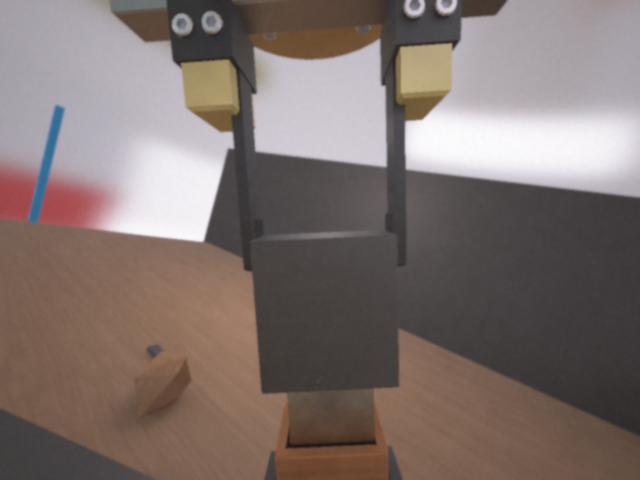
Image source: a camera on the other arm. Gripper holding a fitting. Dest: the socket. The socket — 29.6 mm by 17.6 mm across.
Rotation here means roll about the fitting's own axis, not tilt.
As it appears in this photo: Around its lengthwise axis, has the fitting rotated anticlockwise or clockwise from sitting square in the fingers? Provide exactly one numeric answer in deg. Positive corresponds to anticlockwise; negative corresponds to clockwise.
+3

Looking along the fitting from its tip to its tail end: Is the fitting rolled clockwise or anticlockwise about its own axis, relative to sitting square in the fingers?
Clockwise
